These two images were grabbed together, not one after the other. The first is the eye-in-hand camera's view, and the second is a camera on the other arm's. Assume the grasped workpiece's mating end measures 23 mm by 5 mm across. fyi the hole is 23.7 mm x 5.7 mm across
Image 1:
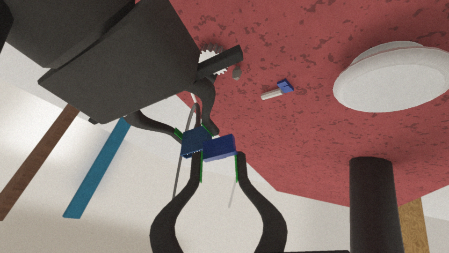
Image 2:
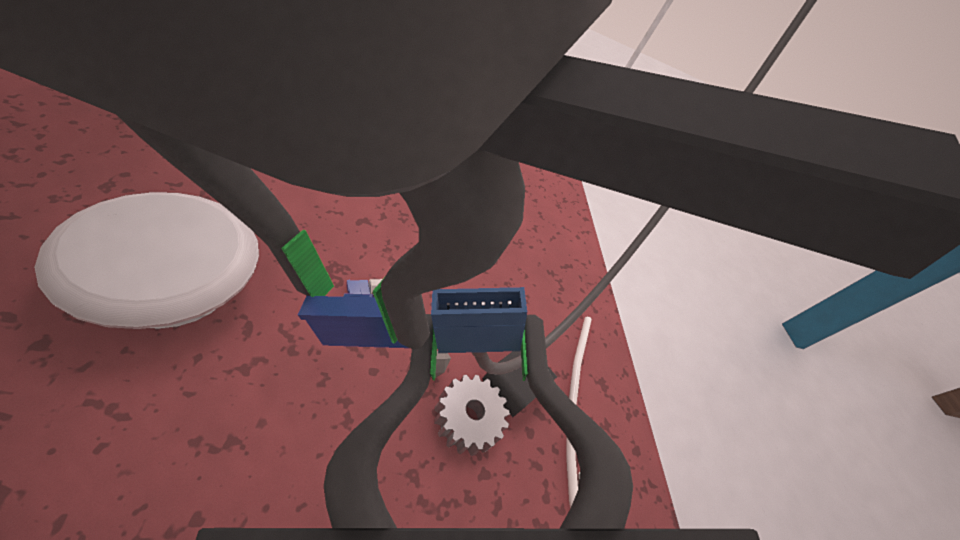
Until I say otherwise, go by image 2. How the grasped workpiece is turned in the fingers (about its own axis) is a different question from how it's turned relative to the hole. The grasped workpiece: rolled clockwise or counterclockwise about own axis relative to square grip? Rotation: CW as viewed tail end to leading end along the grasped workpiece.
counterclockwise
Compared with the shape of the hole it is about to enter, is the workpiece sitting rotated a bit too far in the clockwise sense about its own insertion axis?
Yes
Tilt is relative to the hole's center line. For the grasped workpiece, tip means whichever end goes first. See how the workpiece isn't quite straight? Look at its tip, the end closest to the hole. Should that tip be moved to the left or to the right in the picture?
Left
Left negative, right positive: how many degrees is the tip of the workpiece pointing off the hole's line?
2°
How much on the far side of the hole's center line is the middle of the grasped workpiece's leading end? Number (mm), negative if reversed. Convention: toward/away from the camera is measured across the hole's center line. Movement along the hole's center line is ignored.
-4.8
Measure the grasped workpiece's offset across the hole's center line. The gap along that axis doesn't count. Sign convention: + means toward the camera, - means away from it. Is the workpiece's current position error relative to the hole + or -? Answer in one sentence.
The error is +.
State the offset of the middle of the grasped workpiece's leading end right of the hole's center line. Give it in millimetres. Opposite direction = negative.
-30.6
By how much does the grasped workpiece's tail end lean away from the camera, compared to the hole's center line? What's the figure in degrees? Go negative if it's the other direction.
3
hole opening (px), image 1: (195, 153)
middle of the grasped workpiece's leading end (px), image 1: (218, 139)
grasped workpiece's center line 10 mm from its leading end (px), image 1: (219, 151)
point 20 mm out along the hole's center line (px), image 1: (193, 176)
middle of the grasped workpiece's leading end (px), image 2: (369, 339)
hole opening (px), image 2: (478, 300)
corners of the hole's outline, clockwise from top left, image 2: (437, 293), (519, 291), (521, 307), (436, 310)
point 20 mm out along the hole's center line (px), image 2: (478, 253)
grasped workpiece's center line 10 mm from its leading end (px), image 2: (358, 317)
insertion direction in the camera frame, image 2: [0.00, 0.63, 0.78]
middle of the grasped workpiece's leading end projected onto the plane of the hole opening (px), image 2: (370, 340)
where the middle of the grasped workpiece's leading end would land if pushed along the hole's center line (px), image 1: (218, 138)
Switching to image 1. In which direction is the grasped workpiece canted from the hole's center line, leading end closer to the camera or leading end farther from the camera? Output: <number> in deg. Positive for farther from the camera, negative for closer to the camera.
-1
